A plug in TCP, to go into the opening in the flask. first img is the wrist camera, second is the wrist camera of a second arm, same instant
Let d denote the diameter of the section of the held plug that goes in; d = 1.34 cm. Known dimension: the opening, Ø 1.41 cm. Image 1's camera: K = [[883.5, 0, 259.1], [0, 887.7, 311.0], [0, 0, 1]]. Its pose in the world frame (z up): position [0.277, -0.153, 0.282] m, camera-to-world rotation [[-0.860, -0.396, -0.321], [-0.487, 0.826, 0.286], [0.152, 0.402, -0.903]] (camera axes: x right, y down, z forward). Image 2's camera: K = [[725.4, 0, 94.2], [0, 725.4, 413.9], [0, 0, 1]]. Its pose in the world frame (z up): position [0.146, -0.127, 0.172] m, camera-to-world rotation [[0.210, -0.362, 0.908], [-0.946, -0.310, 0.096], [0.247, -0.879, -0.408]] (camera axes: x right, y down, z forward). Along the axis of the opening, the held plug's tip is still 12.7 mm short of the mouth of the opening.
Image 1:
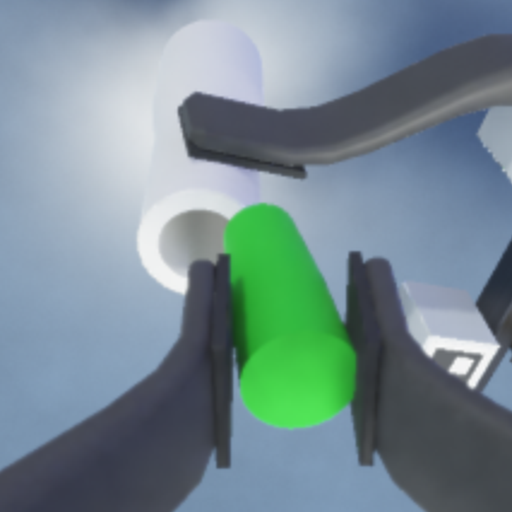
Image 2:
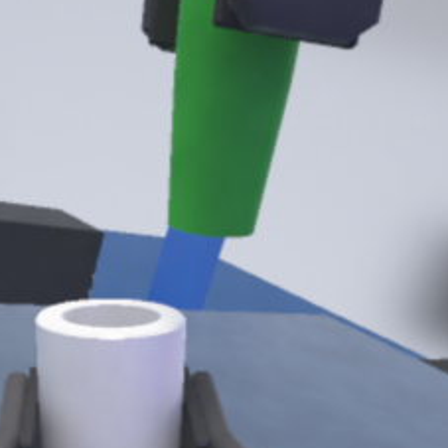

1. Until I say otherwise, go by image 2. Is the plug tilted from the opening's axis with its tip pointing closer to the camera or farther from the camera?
Farther
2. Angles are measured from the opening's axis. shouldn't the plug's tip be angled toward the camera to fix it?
yes
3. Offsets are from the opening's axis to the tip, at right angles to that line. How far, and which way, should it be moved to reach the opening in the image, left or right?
12.7 mm left
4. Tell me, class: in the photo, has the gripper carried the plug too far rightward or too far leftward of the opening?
It has carried it too far rightward.
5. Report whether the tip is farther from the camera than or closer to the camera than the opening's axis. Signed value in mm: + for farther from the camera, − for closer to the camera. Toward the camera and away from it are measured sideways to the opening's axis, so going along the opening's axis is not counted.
-5.0
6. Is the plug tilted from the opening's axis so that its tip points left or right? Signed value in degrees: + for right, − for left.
-5
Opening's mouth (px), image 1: (200, 245)
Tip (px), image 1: (260, 236)
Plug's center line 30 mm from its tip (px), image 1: (294, 359)
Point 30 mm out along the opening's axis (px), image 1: (192, 363)
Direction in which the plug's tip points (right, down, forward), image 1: [-0.14, -0.56, 0.82]
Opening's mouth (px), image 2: (110, 315)
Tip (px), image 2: (210, 227)
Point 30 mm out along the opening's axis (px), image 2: (112, 78)
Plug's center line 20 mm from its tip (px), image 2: (236, 48)
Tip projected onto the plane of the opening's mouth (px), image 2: (204, 326)
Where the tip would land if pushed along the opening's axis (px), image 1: (258, 193)
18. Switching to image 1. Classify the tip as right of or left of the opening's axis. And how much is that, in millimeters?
Right, 9.3 mm
